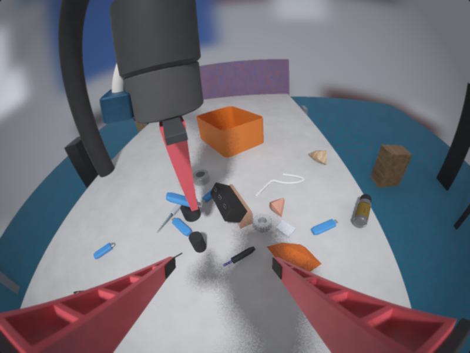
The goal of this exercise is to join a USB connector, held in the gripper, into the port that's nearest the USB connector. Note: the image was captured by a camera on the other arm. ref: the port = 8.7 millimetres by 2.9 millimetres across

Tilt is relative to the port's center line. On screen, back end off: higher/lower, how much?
Higher, 4°

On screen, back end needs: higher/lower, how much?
Lower, 4°

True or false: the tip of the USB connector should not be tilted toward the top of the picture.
False

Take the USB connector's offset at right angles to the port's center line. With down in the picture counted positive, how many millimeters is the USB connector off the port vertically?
4 mm

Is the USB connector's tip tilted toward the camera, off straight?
Yes.

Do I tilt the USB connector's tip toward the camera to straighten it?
No.
